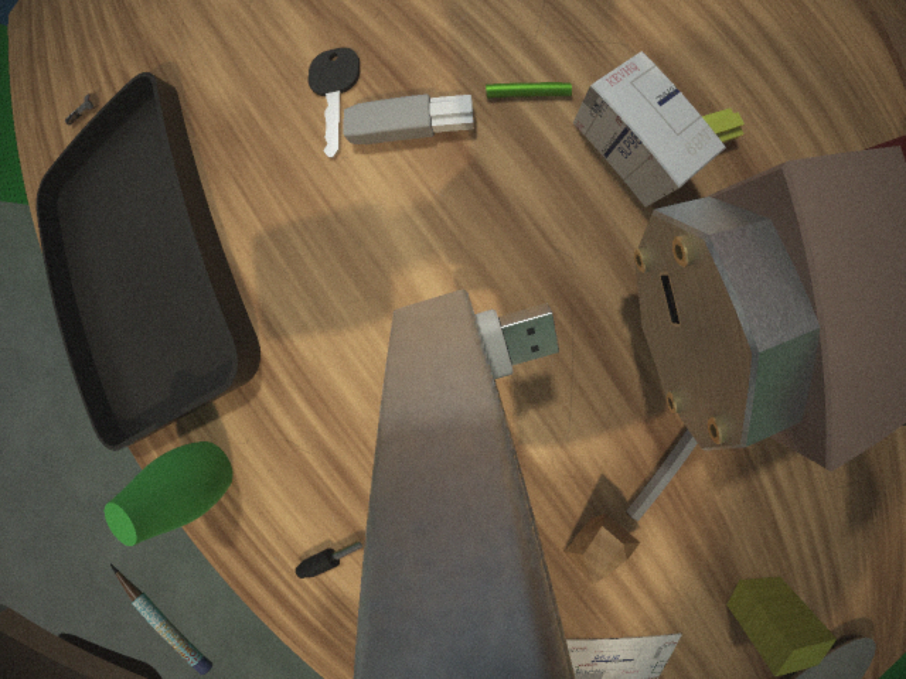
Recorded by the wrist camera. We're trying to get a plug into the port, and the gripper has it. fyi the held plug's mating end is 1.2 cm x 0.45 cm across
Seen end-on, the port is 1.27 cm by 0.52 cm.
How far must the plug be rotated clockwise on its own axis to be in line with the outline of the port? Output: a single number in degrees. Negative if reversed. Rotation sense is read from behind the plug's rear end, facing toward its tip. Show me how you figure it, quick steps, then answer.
Across its tip, its midline runs from (549, 307) to (557, 347)
Matched to the port, that would run from (547, 303) to (560, 352)
So it's rolled about 32° clockwise
Final answer: -32

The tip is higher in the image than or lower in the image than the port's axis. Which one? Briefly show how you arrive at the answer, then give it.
Tip at (553, 327), port at (670, 299)
Gap along the axis ≈ 32.2 mm
Pushed straight in, it lands at (675, 292)
Its miss has a component of 5.4 px toward the top of the picture
Scale that way ≈ 4.0 px/mm
Offset = 5.4 / 4.0 = 1.4 mm
Final answer: Higher

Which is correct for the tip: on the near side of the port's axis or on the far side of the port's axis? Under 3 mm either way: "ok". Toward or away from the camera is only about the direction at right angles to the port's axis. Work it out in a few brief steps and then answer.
Tip at (553, 327), port at (670, 299)
Gap along the axis ≈ 32.2 mm
Pushed straight in, it lands at (675, 292)
Its miss has a component of 6.7 px to the near side
Scale that way ≈ 1.53 px/mm
Offset = 6.7 / 1.53 = 4.4 mm
Final answer: Near side
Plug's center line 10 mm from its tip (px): (513, 339)
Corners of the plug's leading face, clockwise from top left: (547, 302), (552, 312), (559, 352), (555, 341)
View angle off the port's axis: 67 degrees
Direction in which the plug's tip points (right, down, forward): [0.95, -0.28, -0.11]
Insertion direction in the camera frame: [0.95, -0.28, -0.11]
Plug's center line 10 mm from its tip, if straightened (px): (513, 339)
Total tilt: 0 degrees
